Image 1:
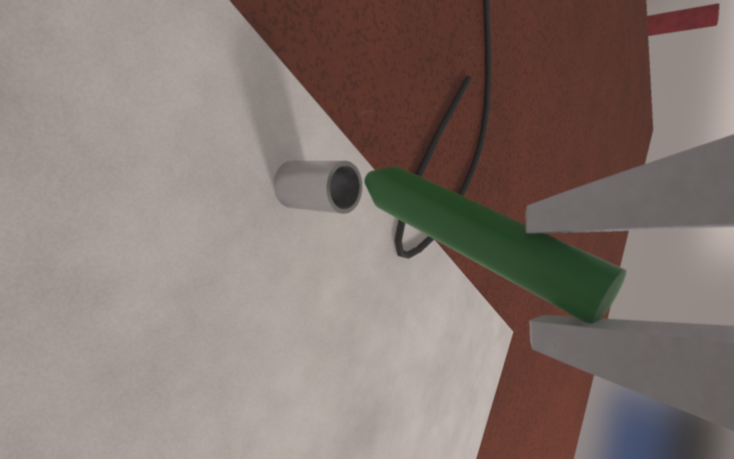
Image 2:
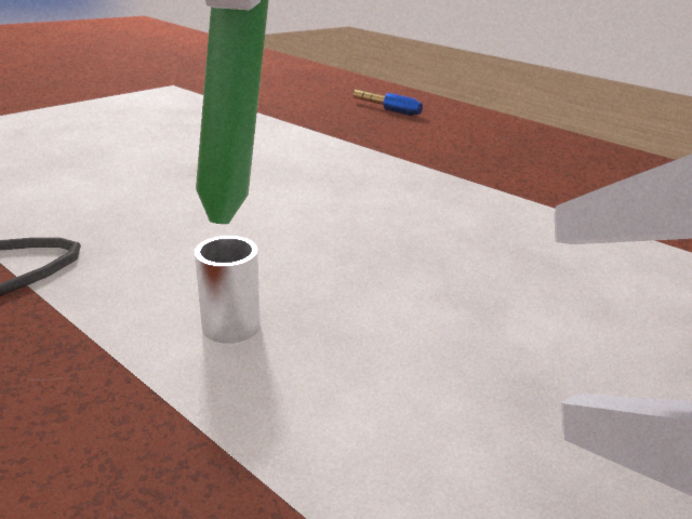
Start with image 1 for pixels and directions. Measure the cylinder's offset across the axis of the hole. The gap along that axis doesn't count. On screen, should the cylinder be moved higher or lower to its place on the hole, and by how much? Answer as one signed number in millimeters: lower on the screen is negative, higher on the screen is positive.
-3.5 mm
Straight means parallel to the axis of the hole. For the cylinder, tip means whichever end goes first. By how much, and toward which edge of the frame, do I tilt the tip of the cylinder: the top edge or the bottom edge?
18.4° toward the bottom edge
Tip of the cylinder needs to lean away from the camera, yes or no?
No
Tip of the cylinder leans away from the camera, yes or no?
Yes
